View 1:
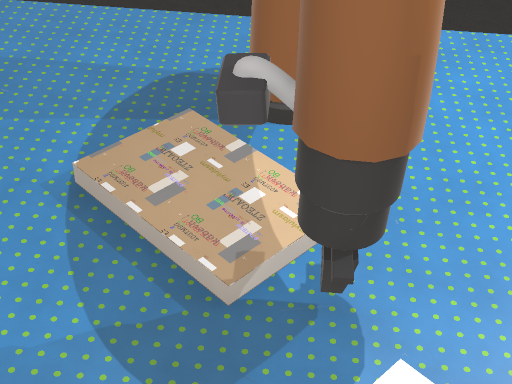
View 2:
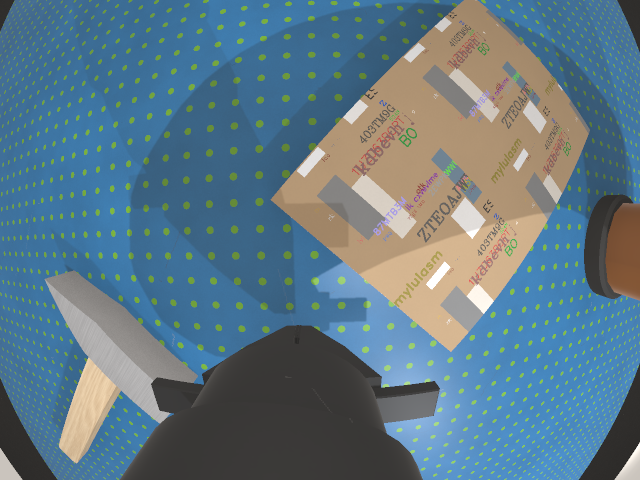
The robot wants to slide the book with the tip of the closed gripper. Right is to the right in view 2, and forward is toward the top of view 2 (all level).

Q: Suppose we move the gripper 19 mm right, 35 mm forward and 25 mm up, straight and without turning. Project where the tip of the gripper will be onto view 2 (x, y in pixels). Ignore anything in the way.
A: (340, 287)

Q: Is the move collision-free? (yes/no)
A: yes

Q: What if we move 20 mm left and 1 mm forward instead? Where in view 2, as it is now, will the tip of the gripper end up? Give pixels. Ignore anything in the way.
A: (262, 334)
